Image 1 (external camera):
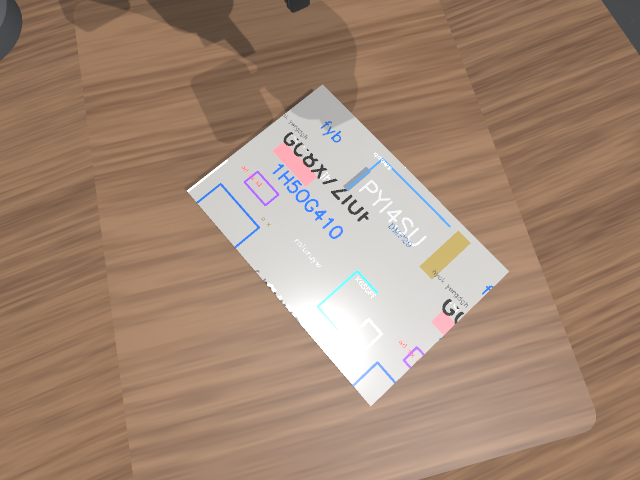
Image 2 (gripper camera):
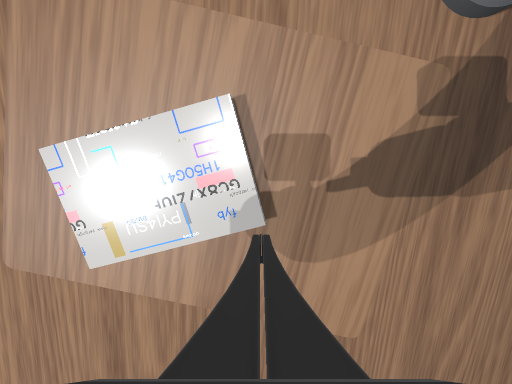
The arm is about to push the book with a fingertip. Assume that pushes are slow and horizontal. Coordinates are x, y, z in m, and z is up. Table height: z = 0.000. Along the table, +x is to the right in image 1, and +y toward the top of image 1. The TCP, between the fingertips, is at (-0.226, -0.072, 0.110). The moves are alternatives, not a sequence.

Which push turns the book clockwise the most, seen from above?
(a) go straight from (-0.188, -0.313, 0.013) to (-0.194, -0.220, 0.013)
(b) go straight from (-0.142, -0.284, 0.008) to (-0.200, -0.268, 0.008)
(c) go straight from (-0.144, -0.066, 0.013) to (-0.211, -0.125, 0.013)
(b)
